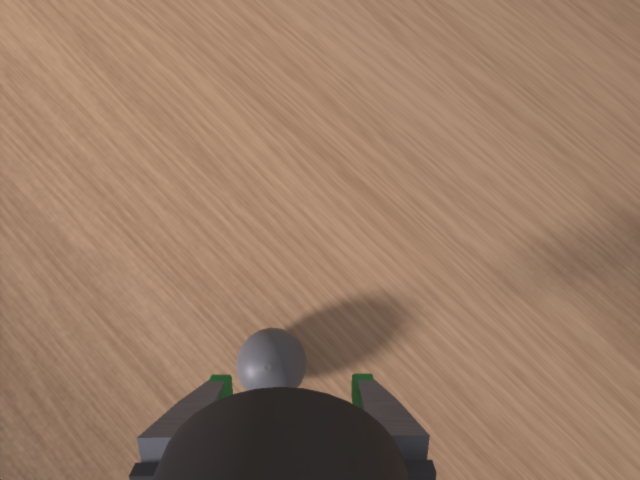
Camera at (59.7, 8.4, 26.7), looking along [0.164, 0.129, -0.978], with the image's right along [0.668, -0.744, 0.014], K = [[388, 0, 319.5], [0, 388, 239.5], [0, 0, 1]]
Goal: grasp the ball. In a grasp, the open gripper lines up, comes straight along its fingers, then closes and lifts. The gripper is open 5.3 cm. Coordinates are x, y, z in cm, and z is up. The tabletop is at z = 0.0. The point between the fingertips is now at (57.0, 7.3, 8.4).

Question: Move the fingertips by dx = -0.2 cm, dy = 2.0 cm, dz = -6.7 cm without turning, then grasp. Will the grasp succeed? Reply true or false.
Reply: true
